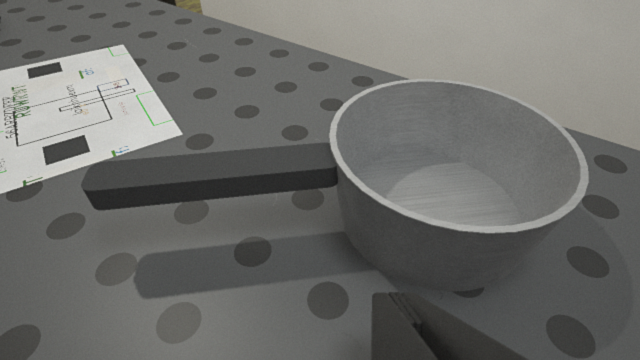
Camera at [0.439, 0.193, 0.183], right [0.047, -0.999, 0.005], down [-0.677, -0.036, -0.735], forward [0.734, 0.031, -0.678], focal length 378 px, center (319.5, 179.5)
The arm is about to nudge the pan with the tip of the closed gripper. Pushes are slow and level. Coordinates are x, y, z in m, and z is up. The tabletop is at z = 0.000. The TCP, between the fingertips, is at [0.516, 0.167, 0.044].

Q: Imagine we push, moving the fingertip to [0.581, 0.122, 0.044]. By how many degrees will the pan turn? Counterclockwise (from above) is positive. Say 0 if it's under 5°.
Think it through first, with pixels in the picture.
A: The push goes from [393, 307] to [469, 196].
In the picture, it goes mostly up.
The center of mass is at [423, 187]. Projected to the push's height, it's at [430, 161].
The push's line passes right of the center of mass.
Pushing up, right of the center of mass, turns it counterclockwise.
Answer: 21
